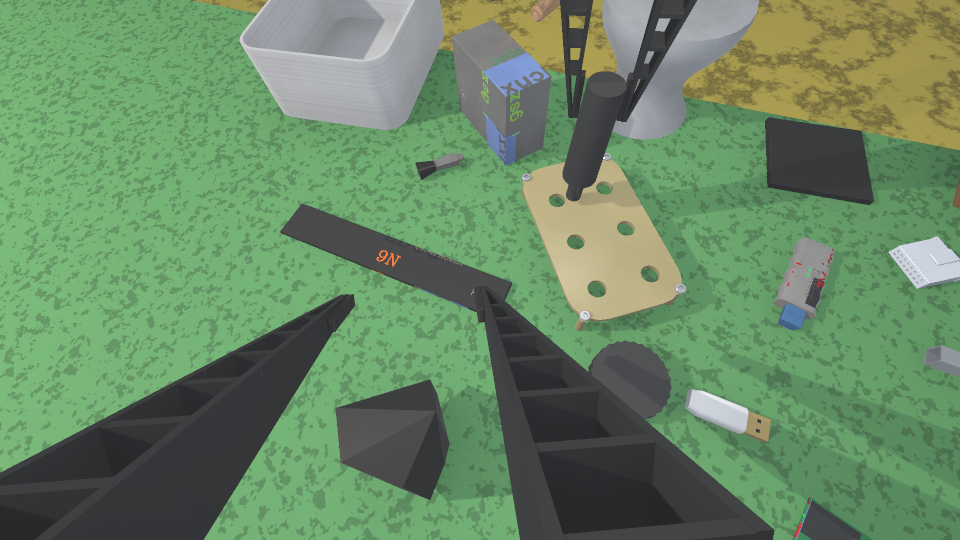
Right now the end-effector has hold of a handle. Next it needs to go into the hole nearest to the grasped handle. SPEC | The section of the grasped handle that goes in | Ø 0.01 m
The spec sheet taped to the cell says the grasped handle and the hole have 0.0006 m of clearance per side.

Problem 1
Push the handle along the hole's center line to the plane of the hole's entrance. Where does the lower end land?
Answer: [571, 201]
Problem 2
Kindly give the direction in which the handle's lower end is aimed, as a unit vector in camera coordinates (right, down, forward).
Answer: [0.02, 0.46, 0.89]
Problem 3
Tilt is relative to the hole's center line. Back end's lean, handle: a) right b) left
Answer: a
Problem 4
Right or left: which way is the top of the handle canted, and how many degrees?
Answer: Right, 2 degrees
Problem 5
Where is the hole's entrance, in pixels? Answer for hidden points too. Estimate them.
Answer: [557, 200]
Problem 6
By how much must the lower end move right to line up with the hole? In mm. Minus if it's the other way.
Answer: -10
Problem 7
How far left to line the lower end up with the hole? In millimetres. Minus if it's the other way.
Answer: 10
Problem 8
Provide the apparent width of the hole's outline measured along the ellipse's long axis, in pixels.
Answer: 17 px
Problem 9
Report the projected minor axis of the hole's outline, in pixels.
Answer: 13 px
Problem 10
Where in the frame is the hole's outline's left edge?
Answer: [548, 198]
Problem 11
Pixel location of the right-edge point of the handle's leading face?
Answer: [580, 197]
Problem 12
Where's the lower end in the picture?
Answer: [573, 195]
